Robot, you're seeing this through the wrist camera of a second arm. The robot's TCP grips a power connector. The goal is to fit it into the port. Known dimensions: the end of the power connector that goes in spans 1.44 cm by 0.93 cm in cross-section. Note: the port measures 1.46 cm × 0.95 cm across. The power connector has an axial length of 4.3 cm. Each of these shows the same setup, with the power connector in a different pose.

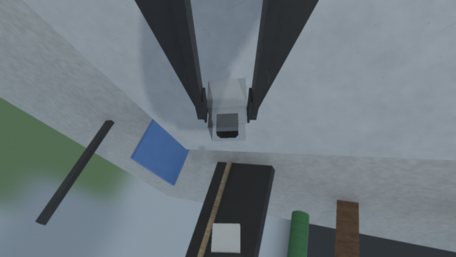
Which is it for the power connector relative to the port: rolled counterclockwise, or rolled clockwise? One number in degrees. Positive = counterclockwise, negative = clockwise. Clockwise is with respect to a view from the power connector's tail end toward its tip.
-1

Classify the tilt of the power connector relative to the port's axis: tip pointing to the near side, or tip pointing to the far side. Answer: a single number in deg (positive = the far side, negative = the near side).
3

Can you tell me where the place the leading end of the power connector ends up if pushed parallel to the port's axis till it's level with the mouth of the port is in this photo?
(227, 135)

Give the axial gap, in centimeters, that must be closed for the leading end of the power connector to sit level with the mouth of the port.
5.59 cm

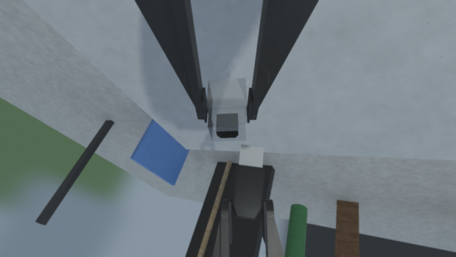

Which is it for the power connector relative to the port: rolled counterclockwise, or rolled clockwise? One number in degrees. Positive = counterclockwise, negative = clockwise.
-5

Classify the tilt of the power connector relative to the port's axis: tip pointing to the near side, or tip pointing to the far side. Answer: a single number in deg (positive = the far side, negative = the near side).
-3

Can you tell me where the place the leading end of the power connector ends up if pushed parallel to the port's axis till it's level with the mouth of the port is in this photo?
(251, 135)

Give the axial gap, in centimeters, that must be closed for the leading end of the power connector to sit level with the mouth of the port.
0.98 cm

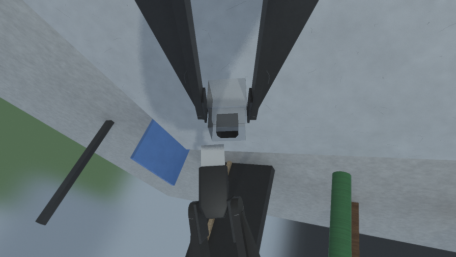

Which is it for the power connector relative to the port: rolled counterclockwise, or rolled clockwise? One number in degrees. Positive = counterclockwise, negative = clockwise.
-5

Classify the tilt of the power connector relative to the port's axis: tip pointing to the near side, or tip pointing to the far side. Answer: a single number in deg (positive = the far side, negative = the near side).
-6

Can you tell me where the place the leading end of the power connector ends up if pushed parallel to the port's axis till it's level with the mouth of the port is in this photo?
(213, 133)

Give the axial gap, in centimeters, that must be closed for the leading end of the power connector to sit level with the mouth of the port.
0.98 cm

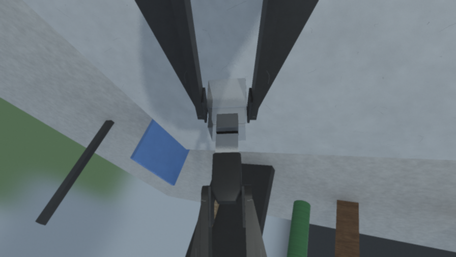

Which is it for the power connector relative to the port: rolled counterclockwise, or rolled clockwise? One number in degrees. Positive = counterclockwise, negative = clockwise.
0

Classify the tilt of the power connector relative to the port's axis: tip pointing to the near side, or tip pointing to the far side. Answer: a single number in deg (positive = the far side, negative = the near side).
0

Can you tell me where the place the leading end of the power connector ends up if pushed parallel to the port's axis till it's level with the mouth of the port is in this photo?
(227, 134)

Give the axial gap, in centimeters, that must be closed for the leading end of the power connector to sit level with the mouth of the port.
0.18 cm

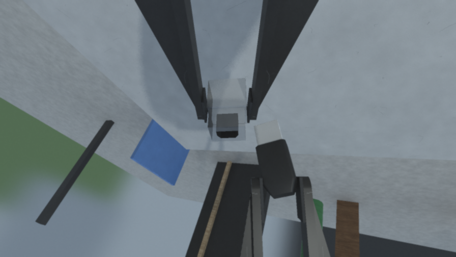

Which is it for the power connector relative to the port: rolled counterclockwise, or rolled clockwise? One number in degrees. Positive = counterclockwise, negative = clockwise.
17

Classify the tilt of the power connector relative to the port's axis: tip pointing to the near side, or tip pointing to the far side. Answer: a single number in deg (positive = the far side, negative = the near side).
0

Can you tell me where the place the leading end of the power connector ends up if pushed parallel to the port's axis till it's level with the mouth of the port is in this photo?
(266, 124)

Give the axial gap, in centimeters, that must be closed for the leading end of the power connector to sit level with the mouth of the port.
0.14 cm

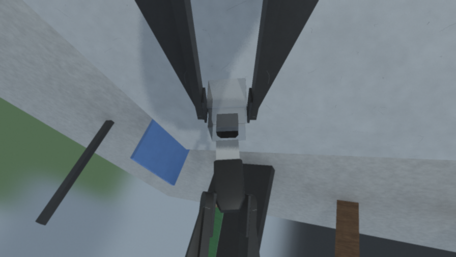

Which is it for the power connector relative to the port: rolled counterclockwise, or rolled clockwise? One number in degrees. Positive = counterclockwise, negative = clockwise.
-2

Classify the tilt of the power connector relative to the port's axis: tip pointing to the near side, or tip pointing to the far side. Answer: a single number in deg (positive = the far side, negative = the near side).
1

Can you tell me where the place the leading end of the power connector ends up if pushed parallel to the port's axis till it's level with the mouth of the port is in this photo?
(227, 134)

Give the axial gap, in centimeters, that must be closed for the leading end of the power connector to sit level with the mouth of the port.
0.66 cm

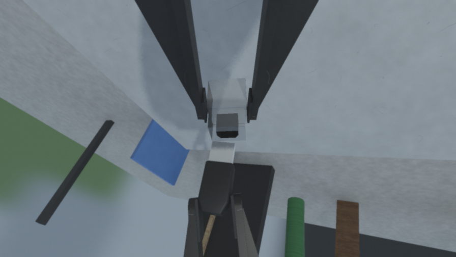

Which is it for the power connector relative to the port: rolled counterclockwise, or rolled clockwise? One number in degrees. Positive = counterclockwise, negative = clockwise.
0

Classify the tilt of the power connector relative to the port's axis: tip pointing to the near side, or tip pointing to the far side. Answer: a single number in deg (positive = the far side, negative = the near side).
0

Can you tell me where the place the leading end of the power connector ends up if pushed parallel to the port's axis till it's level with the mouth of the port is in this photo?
(224, 133)

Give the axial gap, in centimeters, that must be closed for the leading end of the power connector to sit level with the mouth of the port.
0.85 cm

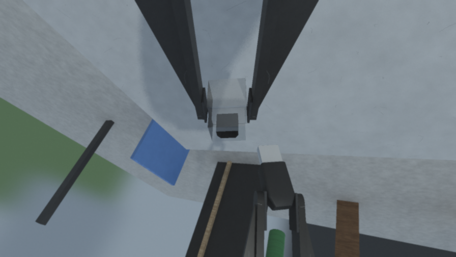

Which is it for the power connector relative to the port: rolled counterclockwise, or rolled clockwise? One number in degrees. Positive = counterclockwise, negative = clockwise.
-11

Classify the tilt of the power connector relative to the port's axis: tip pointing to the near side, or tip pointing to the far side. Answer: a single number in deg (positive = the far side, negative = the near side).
4

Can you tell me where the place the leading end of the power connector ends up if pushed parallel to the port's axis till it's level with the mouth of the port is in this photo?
(266, 145)

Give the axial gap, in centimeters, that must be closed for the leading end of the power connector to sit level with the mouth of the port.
0.26 cm
